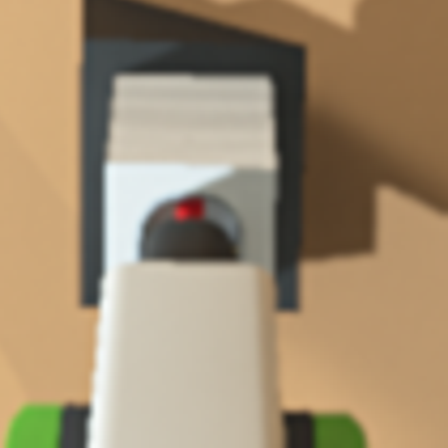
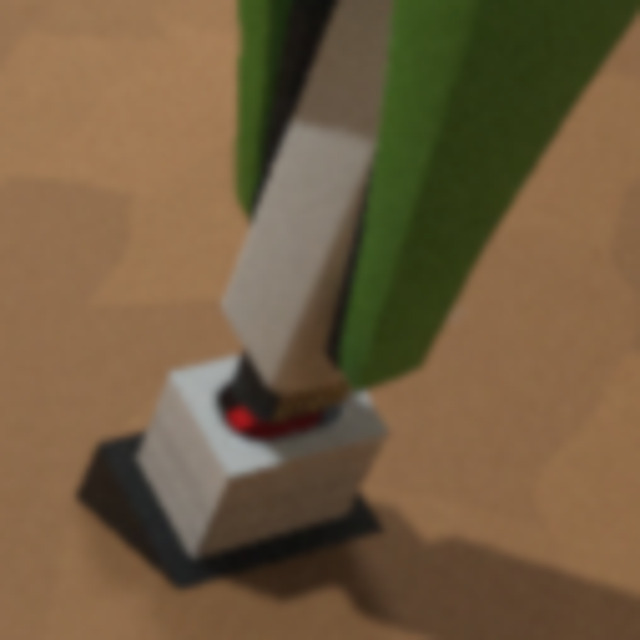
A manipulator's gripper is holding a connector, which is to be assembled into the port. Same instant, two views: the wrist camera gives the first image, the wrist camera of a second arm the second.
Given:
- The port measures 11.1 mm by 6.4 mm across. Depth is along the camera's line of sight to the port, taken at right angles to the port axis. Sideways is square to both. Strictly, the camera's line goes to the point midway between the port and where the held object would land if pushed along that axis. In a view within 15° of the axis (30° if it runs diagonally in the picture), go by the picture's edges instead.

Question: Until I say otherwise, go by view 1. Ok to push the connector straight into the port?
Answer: Yes. It's lined up and straight, so push it straight in.
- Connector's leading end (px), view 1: (189, 290)
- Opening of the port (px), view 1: (189, 276)
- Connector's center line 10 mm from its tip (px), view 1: (187, 397)
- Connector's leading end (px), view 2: (291, 387)
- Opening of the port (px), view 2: (280, 402)
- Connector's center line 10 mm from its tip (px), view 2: (329, 303)
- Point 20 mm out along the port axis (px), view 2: (360, 228)
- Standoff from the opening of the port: 1.9 mm
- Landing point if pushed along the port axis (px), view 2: (284, 402)
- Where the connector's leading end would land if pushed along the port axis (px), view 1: (189, 271)
